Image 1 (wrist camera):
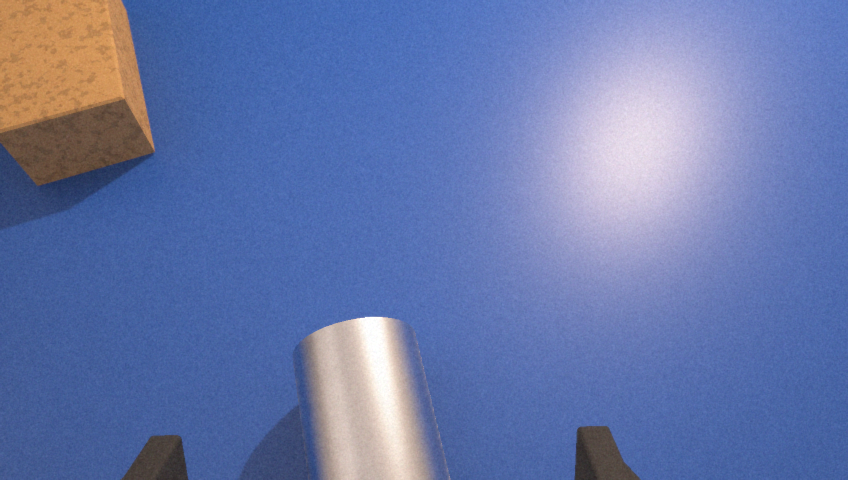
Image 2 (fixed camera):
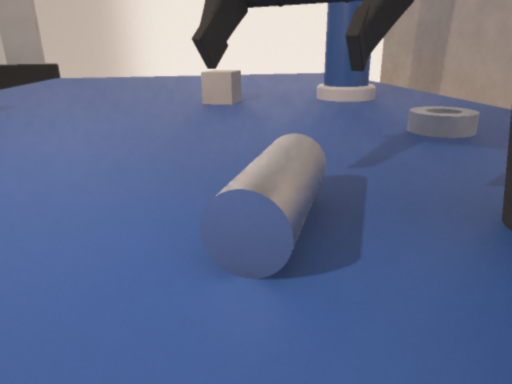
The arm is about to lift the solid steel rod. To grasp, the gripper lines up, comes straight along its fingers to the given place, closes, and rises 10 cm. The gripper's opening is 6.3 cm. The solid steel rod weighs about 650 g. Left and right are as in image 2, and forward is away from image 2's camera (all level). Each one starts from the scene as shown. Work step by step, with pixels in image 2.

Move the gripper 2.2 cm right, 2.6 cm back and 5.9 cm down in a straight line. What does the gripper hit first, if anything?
Path of the gripper's tip: [272, 54] to [328, 211]
Height above the table: 7.5 cm to 1.6 cm
After 4.7 cm, a finger hits the solid steel rod at [249, 164].
Answer: The solid steel rod

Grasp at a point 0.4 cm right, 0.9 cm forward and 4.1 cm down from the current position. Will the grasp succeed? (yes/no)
Open fingertips: [222, 140] and [345, 153]
Their height above the table: 3.5 cm
Way in: clear.
The fingers overlap it by 0.7 cm from their tips.
They meet a corner or a slope.
That's too steep for friction to hold.
Answer: no
